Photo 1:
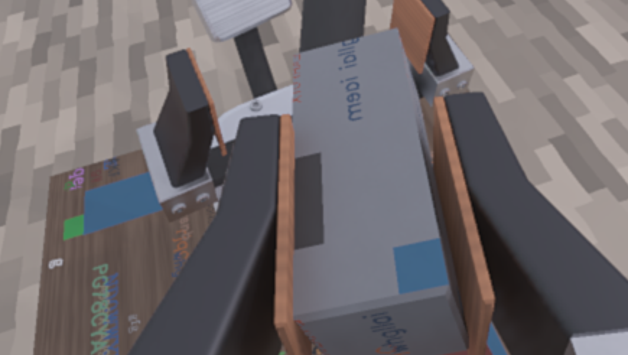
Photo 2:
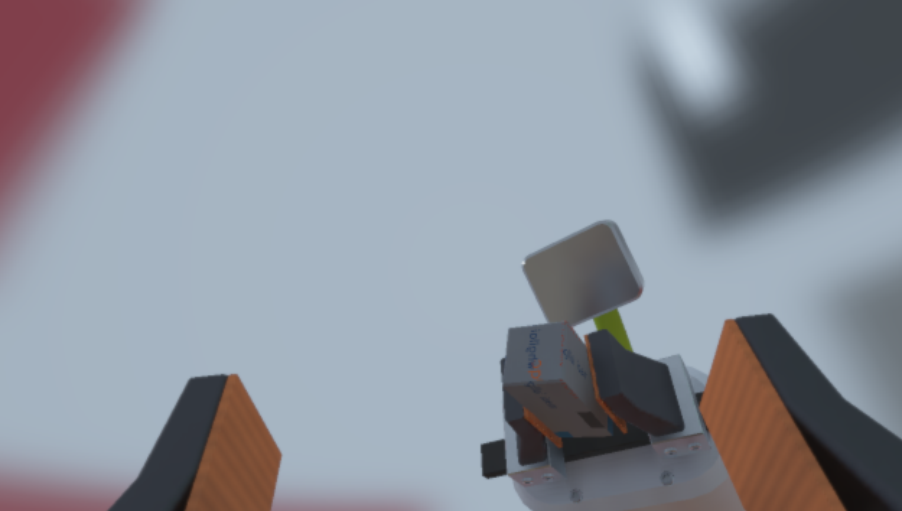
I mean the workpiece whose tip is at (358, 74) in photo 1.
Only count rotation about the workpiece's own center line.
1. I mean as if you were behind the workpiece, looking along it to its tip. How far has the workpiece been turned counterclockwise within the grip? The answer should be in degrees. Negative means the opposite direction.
11
